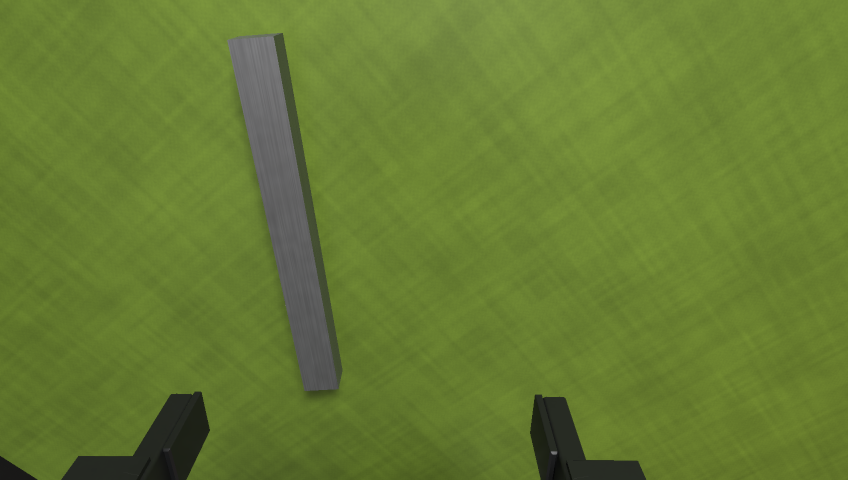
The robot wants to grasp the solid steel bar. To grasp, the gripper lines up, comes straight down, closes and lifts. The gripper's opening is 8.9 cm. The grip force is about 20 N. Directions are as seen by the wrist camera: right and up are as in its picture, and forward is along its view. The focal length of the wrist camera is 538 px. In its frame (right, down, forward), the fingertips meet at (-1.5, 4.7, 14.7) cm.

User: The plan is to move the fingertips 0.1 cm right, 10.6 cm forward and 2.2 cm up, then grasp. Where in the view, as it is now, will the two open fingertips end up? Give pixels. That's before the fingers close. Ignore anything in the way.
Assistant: (299, 293) and (488, 294)

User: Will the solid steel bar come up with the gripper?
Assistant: No.
